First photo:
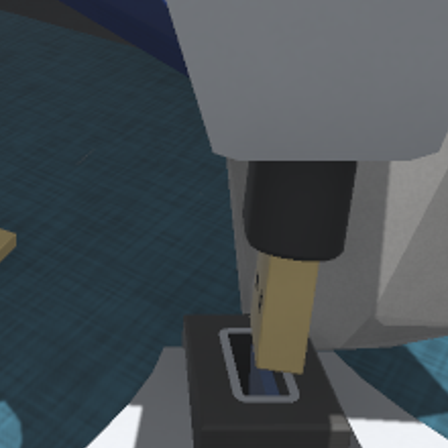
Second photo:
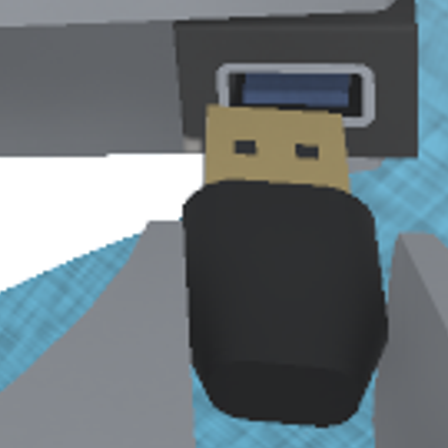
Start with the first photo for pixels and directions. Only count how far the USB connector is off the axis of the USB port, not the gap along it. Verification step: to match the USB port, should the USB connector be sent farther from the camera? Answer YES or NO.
YES
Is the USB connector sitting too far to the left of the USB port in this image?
No
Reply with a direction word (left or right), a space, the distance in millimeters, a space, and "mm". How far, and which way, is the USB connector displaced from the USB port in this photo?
right 1.7 mm
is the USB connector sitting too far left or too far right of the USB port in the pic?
too far right
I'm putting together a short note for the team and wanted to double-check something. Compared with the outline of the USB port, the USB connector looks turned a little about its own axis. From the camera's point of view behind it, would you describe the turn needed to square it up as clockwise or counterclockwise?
Counterclockwise
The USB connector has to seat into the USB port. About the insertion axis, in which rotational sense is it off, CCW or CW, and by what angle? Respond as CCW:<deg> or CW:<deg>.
CW:7
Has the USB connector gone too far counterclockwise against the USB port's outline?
No
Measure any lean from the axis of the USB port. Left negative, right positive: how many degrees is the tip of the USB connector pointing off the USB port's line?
-4°
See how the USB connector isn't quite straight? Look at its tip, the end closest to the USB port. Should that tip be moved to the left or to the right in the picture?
Right
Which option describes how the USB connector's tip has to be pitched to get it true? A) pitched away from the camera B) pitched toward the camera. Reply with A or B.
A
